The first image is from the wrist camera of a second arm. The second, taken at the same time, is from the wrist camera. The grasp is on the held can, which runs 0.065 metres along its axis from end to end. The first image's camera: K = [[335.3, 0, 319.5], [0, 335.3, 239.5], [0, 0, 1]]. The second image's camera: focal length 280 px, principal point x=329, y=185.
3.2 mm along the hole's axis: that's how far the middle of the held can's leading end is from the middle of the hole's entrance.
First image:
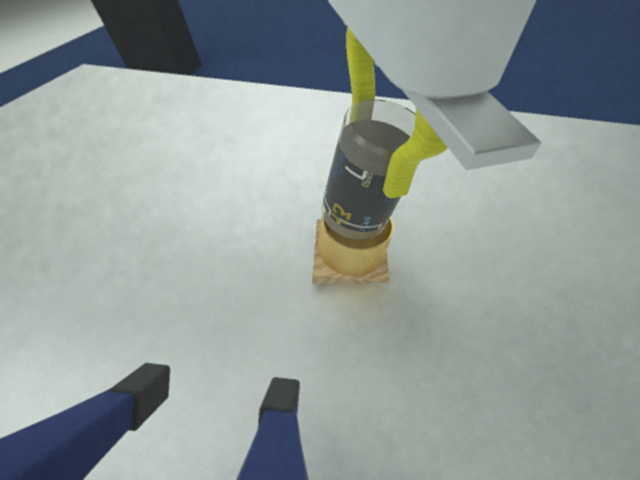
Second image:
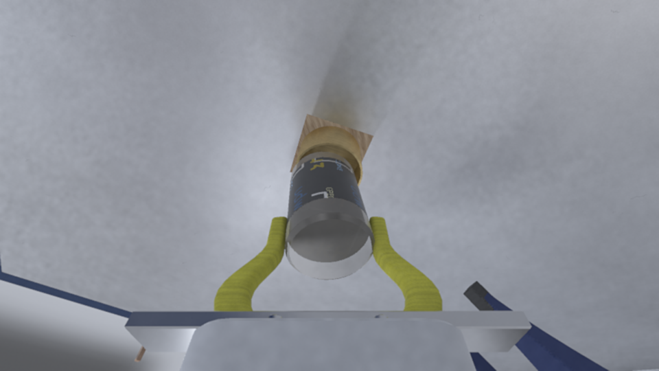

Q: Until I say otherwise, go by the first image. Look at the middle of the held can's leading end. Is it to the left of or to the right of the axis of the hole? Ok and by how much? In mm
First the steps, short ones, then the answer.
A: Leading end at x=353, y=214, hole at x=357, y=221
Gap along the axis ≈ 3.2 mm
Pushed straight in, it lands at x=352, y=217
Its miss has a component of 5.9 px to the left
Scale that way ≈ 1.64 px/mm
Offset = 5.9 / 1.64 = 3.6 mm
Answer: left, 3.6 mm
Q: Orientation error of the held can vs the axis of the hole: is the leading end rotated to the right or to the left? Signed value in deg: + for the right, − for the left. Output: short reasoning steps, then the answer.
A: Leading end at x=353, y=214
50 mm back along its center line: x=378, y=149
If it were straight, that would be at x=370, y=142
The difference has a component of 10.0 px to the right
At about 2.05 px/mm, that's 10.0 / 2.05 = 4.9 mm
Its tail end leans asin(4.9 / 50) = 6° that way, so its leading end points to the left
Answer: -6
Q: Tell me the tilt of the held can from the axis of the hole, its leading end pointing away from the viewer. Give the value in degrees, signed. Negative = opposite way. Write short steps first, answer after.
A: If it were straight, the held can would be seen about 46° from end-on
It's seen about 42° from end-on
Its tail end leans 46 - 42 = 4° toward the viewer, so its leading end points away from the viewer
Answer: +4
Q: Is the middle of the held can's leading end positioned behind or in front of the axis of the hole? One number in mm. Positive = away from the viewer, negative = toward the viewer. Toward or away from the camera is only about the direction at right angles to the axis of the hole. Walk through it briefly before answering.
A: The first image: leading end at x=353, y=214, hole at x=357, y=221
The second image: leading end at x=322, y=179, hole at x=328, y=174
Let g be the gap along the axis, d the offset away from the first image's camera, and s the offset to the right in the first image
s ≈ -3.6 mm
In the first image it looks 3.8 mm out along the axis: 0.7 g + 0.71 d + 0.01 s = 3.8
In the second image it looks -3.5 mm across the axis (right is positive): -0.9 d + 0.43 s = -3.5
Solving: g = 3.3 mm, d = 2.2 mm
Answer: +2.2
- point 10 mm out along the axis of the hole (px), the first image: x=360, y=209
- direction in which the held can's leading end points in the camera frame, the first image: [-0.16, 0.56, 0.81]
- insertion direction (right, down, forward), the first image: [-0.09, 0.64, 0.76]
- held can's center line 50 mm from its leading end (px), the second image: x=328, y=230
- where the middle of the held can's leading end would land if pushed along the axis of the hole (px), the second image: x=322, y=176
